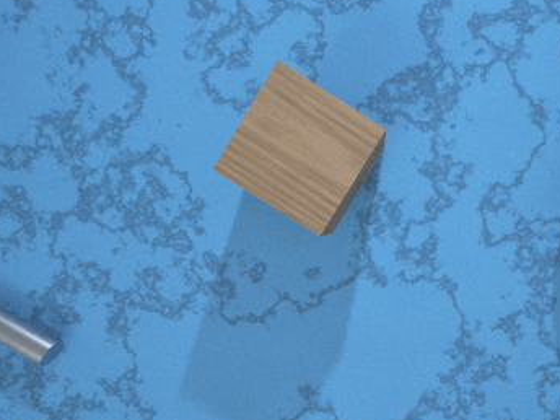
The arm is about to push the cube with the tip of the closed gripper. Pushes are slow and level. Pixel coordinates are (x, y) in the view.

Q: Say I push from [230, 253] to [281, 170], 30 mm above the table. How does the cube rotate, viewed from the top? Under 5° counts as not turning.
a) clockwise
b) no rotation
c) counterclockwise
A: a
